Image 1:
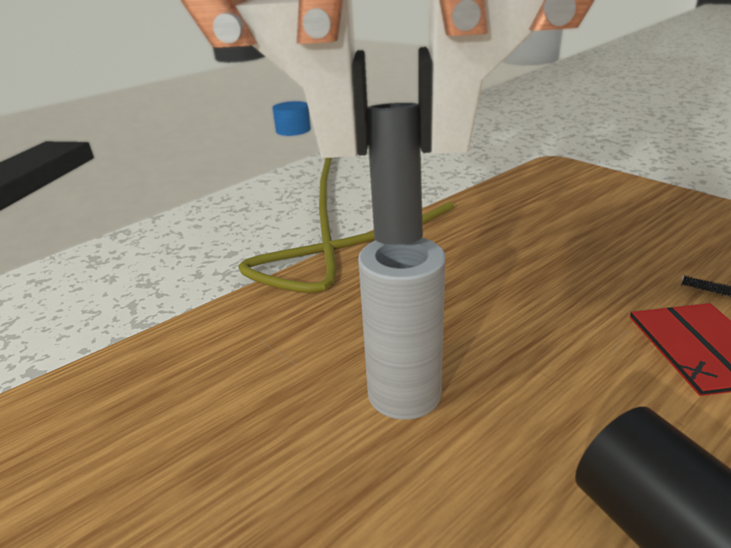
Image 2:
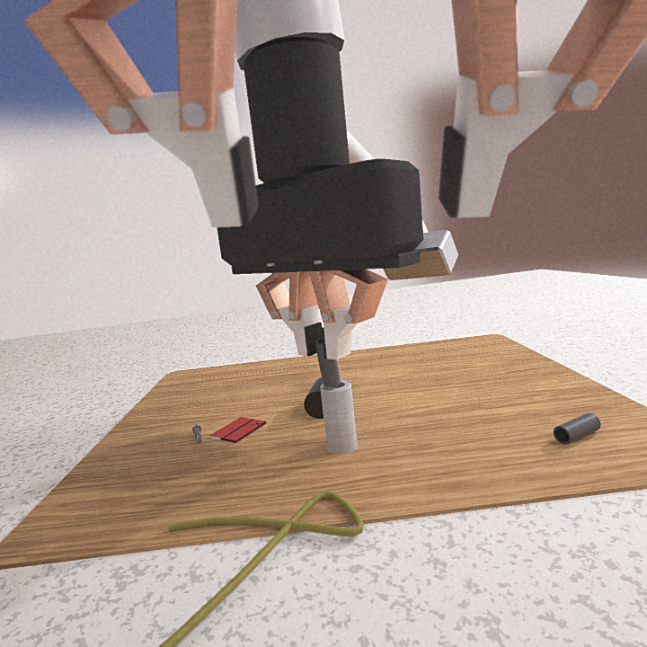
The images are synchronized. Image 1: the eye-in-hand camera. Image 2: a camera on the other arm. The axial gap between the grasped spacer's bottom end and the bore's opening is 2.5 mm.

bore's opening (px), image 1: (401, 254)
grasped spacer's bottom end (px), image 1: (398, 236)
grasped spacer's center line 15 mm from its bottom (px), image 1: (395, 166)
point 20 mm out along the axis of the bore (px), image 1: (399, 164)
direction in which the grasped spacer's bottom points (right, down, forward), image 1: [0.07, 0.91, 0.40]
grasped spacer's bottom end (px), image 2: (331, 383)
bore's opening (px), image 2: (335, 385)
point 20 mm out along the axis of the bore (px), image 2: (332, 352)
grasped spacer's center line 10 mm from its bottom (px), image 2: (328, 367)
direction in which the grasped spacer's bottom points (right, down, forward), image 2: [0.18, 0.93, 0.31]
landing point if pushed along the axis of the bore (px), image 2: (332, 387)
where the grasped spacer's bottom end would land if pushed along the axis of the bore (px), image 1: (398, 246)
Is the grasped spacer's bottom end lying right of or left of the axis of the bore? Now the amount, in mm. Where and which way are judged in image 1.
left, 0.6 mm
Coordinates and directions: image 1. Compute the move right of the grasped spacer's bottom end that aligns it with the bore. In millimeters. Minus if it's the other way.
0.6
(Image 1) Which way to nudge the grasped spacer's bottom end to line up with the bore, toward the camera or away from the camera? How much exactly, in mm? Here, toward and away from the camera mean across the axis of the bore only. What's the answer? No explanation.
toward, 3.7 mm
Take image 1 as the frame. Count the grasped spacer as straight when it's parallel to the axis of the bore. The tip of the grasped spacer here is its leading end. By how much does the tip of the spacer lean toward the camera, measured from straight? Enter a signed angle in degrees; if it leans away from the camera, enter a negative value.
8°
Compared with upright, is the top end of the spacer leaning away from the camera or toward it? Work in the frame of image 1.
away
